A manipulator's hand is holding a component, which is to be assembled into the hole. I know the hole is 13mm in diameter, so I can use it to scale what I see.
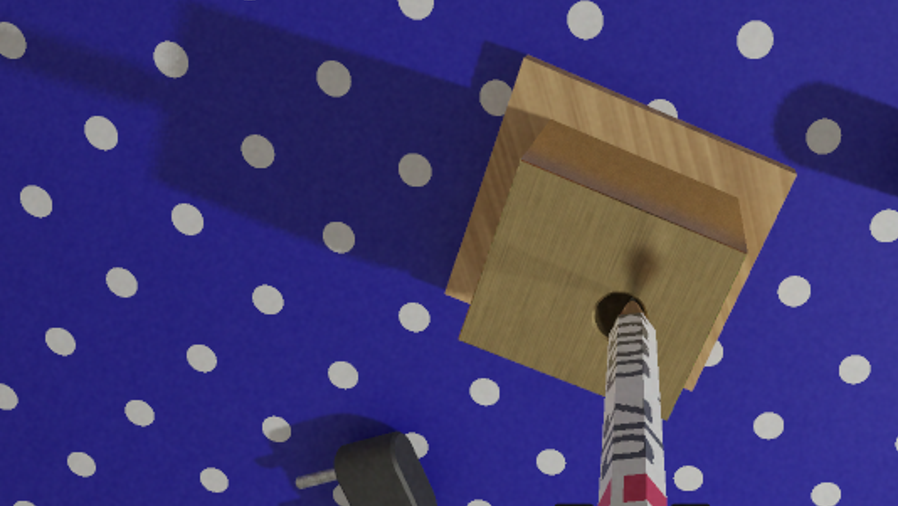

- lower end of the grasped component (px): (632, 299)
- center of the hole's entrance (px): (619, 318)
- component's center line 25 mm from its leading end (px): (632, 333)
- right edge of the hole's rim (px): (644, 322)
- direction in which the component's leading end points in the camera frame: [0.00, -0.41, 0.91]
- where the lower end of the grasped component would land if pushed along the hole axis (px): (632, 297)
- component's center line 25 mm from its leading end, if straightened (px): (626, 337)
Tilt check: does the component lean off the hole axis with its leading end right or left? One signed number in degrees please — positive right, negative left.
-2.8
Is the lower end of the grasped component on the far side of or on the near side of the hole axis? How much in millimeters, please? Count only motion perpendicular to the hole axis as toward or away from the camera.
6 mm to the near side
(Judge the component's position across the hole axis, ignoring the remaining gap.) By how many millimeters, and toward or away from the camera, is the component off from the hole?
6 mm toward the camera.
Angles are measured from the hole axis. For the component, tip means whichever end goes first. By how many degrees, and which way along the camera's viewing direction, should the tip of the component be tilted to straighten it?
2.6° toward the camera
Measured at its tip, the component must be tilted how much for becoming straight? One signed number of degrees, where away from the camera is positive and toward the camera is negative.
-2.6°
